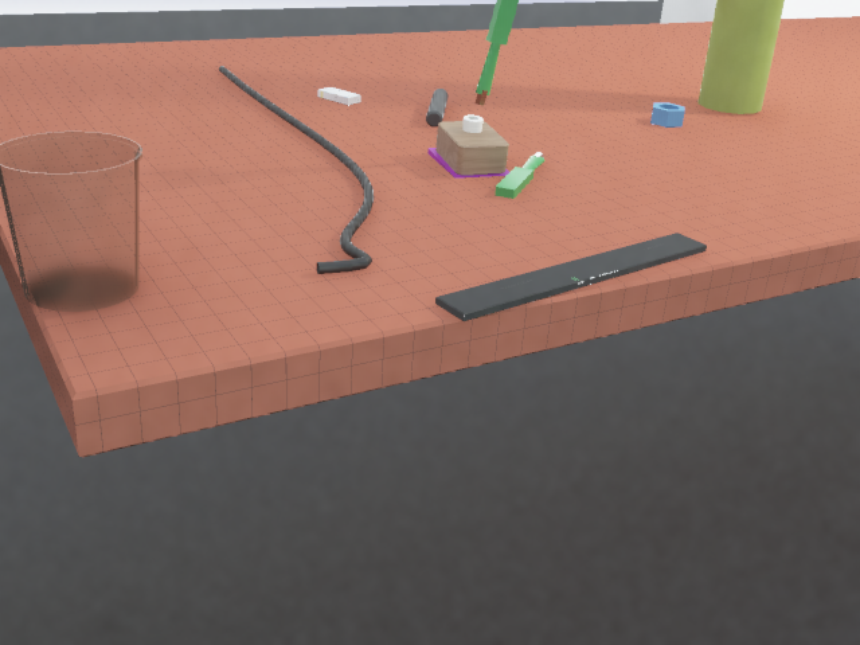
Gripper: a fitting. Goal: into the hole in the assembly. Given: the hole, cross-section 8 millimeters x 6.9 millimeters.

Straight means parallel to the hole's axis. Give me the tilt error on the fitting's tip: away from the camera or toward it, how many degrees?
Toward the camera, 5°
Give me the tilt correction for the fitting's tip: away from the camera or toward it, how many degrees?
Away from the camera, 5°
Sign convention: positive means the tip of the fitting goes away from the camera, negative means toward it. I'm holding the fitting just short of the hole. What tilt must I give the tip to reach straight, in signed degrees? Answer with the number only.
5
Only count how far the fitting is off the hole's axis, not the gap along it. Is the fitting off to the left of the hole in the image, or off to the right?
It's off to the right.
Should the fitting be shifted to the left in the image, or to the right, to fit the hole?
It should be shifted to the left.
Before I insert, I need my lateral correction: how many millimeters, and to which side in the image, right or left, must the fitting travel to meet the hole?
3.1 mm, left
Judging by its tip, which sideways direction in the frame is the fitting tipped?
Left
